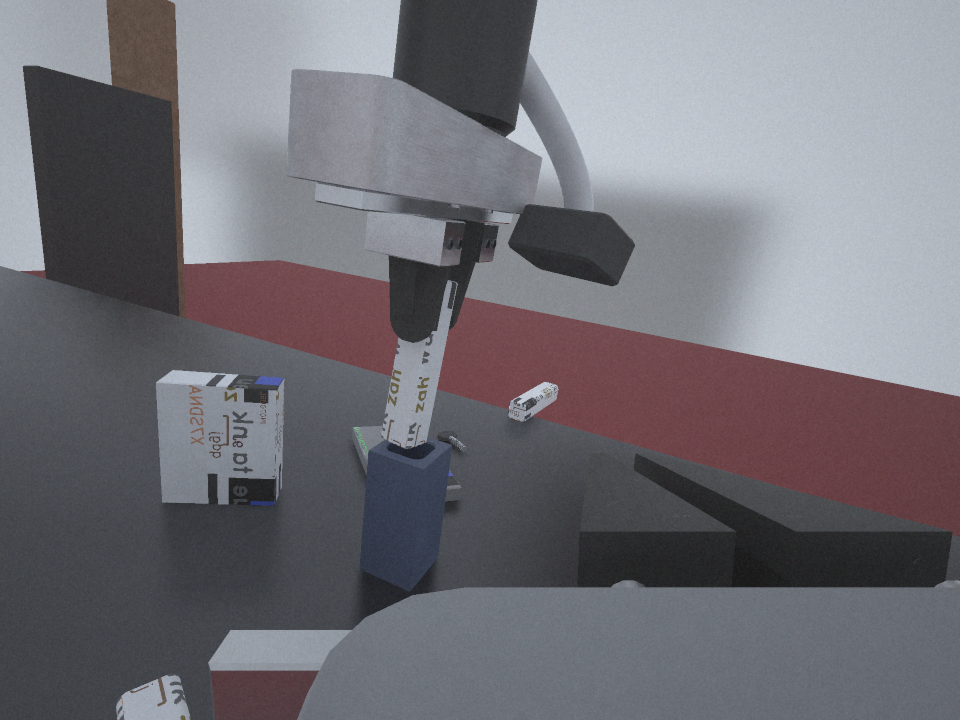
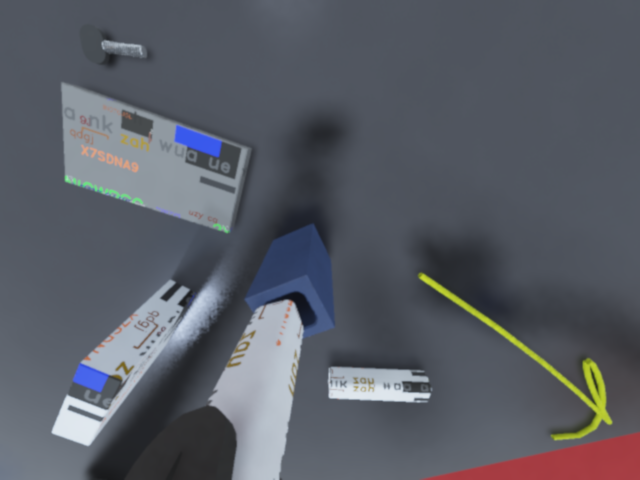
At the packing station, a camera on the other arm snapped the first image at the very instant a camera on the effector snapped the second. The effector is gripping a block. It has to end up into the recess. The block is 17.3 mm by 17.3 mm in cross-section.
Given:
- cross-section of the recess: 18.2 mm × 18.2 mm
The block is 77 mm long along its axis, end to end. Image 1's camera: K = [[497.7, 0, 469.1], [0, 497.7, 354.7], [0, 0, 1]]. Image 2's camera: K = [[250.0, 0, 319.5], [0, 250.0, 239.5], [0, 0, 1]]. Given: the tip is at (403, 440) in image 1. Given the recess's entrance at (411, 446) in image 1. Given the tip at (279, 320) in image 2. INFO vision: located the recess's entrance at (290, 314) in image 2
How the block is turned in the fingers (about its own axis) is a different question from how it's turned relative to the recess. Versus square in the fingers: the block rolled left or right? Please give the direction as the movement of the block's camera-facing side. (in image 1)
Left

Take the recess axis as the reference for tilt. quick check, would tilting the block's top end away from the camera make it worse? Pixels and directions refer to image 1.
yes

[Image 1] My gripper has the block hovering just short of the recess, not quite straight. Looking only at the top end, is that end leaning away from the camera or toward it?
Away from the camera.

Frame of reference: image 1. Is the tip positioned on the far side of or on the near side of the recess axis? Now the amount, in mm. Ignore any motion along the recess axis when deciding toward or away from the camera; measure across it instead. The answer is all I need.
Far side, 2 mm

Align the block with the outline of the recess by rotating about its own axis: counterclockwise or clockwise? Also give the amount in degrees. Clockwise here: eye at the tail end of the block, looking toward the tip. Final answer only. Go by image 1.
Counterclockwise, 7°

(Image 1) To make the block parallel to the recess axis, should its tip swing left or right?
Right

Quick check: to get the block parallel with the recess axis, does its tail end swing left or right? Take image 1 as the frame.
Left
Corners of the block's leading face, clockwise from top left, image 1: (379, 437), (400, 431), (426, 442), (406, 449)
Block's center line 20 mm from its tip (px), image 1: (411, 399)
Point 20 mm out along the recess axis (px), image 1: (415, 407)
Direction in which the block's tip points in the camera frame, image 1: [-0.20, 0.96, 0.18]
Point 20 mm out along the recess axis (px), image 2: (283, 351)
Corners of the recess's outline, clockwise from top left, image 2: (261, 305), (300, 289), (319, 323), (281, 336)
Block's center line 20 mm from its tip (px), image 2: (268, 354)
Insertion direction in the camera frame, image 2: [0.01, -0.38, 0.93]
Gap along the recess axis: 2 mm
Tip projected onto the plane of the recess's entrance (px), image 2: (280, 317)
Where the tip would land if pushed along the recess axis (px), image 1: (403, 443)
